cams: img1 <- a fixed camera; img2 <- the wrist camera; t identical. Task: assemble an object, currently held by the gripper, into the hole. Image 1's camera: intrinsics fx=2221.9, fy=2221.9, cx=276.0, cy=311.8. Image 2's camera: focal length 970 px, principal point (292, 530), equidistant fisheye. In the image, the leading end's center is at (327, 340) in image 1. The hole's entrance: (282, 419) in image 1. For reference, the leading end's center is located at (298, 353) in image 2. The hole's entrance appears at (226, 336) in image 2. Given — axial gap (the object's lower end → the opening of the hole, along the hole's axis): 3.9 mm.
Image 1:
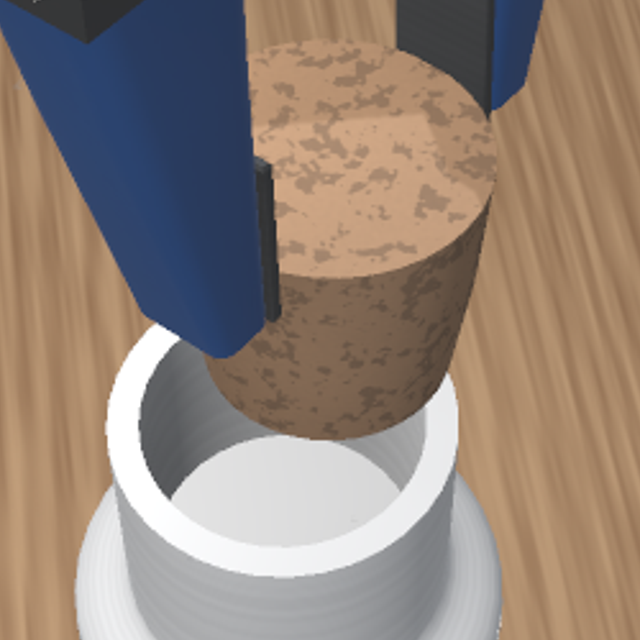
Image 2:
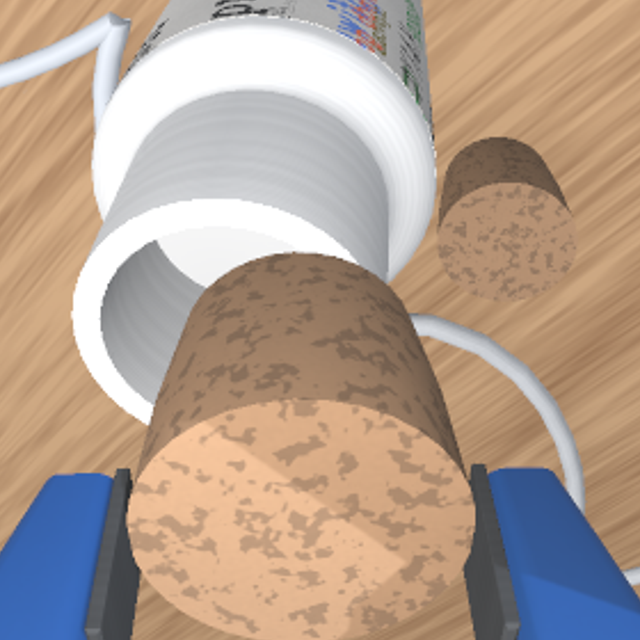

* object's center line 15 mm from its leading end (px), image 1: (329, 246)
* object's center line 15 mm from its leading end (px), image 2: (300, 439)
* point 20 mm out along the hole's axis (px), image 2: (201, 455)
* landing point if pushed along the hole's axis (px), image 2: (301, 332)
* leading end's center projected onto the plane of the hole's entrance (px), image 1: (327, 360)

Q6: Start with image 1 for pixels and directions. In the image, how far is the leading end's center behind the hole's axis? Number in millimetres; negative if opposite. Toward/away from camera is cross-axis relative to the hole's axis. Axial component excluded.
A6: +7.3

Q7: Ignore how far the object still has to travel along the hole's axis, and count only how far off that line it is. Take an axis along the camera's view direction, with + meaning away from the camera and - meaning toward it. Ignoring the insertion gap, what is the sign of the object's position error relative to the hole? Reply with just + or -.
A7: +

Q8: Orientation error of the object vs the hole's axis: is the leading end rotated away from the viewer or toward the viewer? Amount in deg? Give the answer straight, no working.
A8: 6° toward

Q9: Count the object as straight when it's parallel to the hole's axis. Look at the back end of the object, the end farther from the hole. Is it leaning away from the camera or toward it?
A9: Away

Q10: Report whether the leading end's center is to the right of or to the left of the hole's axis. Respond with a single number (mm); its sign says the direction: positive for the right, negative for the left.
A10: +5.0

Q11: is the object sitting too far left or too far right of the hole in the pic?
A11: too far right
